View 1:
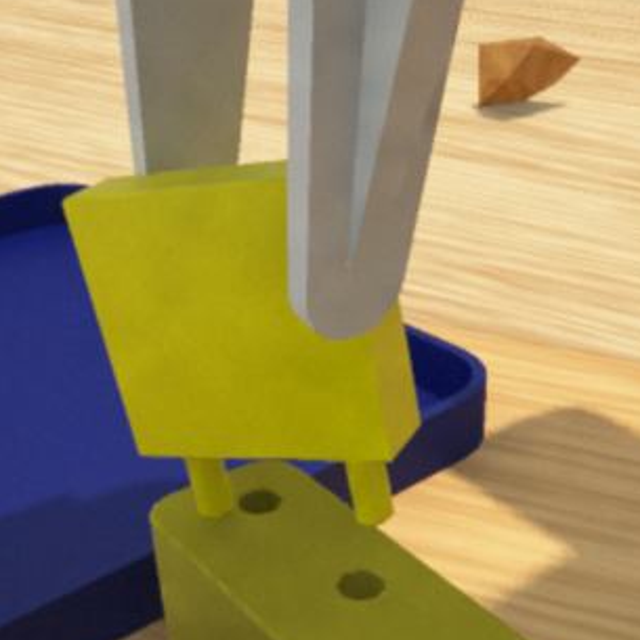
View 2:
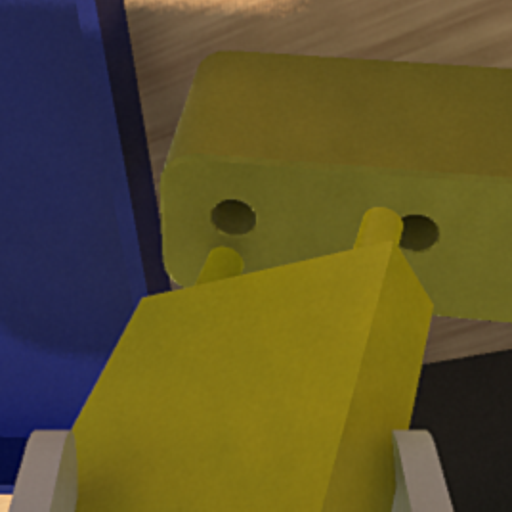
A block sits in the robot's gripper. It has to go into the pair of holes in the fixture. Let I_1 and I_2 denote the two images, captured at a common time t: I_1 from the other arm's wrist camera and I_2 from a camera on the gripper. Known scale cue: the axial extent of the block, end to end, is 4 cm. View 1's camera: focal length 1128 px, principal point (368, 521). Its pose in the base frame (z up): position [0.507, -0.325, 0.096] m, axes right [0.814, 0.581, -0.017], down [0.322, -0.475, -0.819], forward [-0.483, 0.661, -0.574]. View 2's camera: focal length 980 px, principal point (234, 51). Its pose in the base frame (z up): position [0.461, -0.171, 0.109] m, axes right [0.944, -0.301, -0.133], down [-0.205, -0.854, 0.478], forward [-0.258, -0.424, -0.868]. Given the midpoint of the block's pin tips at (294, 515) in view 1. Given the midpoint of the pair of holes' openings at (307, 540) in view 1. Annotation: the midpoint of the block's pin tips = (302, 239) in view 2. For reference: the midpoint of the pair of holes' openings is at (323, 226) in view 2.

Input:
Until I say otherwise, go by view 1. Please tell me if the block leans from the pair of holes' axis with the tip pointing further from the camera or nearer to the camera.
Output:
nearer
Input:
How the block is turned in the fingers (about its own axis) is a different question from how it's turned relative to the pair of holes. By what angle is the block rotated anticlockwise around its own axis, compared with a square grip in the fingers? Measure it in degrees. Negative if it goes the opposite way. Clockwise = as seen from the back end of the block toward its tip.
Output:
32
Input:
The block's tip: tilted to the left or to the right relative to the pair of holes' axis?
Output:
right
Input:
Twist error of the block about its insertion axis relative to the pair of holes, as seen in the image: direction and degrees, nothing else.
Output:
counterclockwise 31°
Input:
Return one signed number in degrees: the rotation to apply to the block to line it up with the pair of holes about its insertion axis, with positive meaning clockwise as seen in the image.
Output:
31
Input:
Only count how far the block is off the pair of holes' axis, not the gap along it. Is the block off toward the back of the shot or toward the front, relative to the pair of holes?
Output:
Toward the back
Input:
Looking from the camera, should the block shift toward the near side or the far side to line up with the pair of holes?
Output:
Near side
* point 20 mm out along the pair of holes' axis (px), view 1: (299, 392)
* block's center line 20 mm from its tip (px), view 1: (257, 359)
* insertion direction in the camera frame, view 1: [0.02, 0.82, 0.57]
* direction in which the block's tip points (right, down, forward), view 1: [0.18, 0.86, 0.48]
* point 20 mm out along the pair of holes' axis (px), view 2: (312, 352)
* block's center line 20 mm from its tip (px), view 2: (251, 372)
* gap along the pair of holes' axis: 2.5 mm
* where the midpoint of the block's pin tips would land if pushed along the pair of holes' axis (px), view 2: (303, 225)
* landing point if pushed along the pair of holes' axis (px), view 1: (295, 531)
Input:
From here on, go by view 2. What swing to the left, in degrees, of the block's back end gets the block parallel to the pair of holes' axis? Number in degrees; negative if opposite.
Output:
-10
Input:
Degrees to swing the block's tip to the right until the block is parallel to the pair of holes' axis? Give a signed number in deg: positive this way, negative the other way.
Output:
-10
